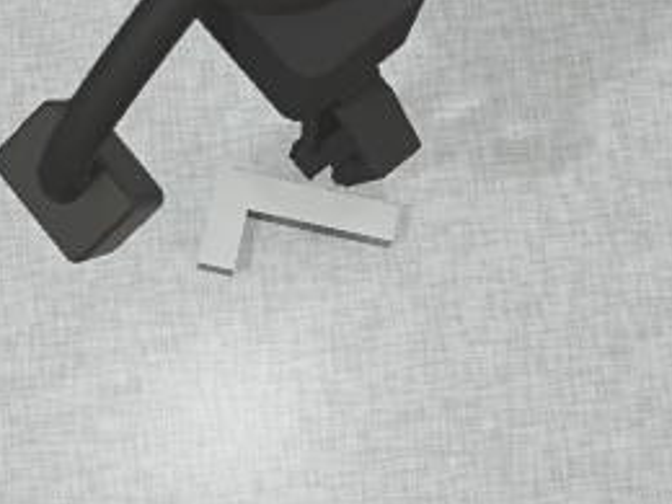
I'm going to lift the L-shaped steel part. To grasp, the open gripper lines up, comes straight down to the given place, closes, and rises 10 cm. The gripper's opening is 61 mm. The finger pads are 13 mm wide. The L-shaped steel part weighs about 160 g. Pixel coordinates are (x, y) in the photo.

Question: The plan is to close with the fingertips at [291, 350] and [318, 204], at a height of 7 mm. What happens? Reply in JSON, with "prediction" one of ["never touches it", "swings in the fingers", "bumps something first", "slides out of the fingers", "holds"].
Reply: {"prediction": "bumps something first"}
